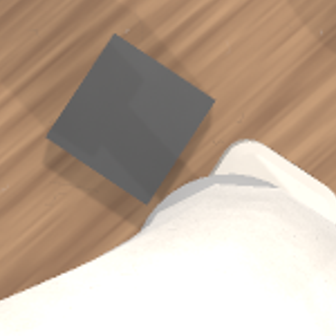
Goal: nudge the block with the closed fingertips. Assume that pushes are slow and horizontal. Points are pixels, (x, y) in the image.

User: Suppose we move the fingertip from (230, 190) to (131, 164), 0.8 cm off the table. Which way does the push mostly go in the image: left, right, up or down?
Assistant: left

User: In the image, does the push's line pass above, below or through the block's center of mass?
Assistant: Below it

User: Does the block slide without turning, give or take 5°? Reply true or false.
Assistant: false
